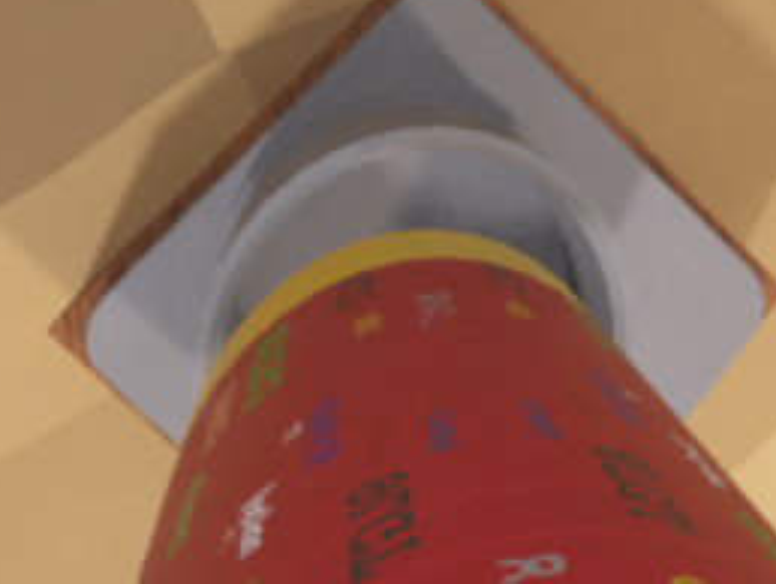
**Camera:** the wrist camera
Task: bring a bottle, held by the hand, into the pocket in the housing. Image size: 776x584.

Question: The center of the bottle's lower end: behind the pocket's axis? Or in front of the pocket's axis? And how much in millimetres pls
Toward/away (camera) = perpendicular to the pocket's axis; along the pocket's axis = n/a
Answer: behind, 0.4 mm
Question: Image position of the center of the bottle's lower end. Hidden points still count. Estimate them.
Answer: (411, 451)
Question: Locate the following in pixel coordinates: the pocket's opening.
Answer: (426, 354)
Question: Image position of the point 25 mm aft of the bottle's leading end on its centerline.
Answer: (428, 537)
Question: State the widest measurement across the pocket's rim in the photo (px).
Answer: 429 px
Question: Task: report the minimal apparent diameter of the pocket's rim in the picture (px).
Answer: 384 px
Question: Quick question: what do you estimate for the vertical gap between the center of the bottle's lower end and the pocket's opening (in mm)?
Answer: 36.1 mm
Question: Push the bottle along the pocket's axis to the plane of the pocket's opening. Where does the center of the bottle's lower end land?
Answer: (395, 367)
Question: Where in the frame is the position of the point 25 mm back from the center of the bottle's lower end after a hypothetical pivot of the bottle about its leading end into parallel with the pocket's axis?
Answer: (428, 537)
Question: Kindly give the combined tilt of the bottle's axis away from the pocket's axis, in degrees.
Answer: 0°
